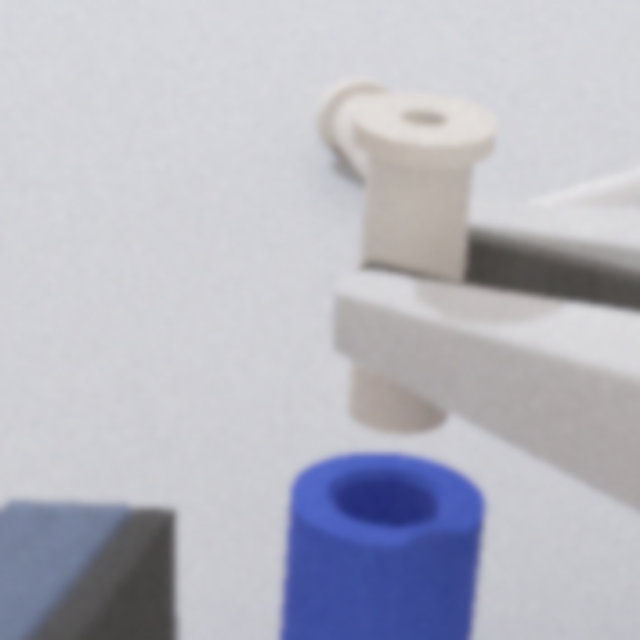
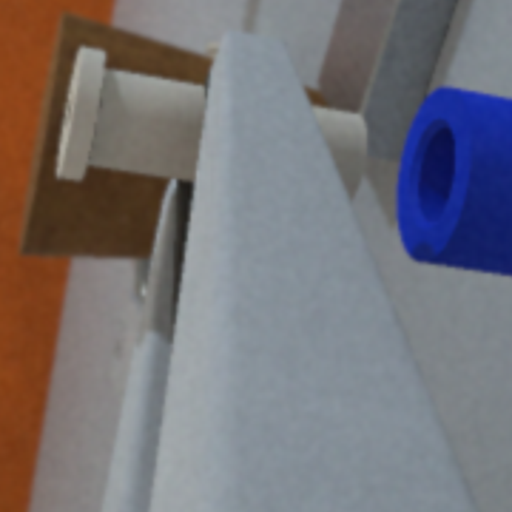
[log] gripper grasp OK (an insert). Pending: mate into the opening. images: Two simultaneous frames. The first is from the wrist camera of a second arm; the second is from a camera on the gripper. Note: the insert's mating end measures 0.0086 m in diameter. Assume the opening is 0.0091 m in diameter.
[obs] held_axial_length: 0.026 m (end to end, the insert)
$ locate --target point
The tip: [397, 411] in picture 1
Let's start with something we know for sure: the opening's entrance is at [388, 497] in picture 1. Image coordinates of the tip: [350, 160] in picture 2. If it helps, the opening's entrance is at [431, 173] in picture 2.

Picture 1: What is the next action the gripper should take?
It's lined up and straight, so slide it straight in.
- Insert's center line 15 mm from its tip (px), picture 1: [412, 247]
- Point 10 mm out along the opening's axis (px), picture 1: [397, 391]
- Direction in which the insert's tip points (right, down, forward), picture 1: [-0.11, 0.90, 0.41]
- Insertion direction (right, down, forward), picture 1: [-0.11, 0.90, 0.41]
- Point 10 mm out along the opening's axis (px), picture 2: [330, 156]
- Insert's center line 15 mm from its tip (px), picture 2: [193, 133]
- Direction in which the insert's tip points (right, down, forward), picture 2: [0.97, 0.18, 0.19]
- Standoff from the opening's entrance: 8 mm
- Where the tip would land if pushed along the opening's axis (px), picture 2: [431, 174]
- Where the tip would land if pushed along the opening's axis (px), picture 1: [390, 496]
